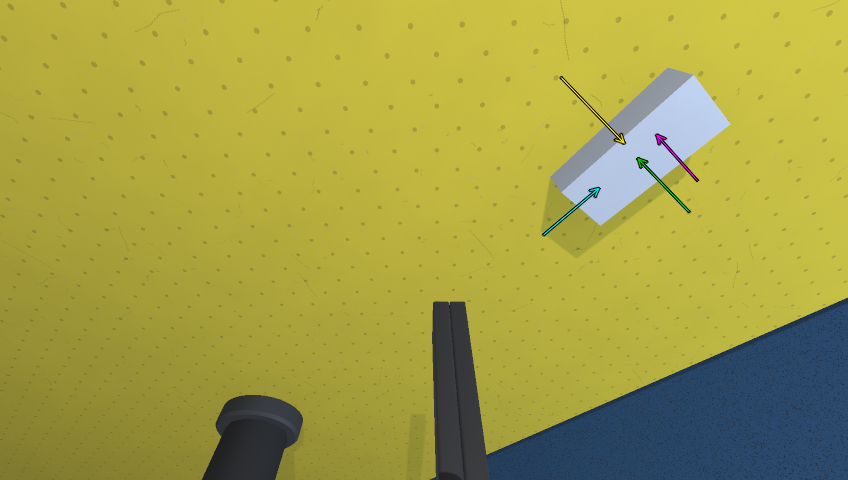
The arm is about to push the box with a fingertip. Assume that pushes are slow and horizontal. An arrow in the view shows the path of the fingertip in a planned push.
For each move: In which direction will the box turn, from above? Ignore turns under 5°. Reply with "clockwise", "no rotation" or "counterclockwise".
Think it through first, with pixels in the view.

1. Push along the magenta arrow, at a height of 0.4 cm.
Center of mass: [631, 153]
Path: [697, 180] to [657, 135]
Looking along the push, its line passes 1.6 cm right of the center of mass.
Pushing on the right turns it counterclockwise.
Answer: counterclockwise
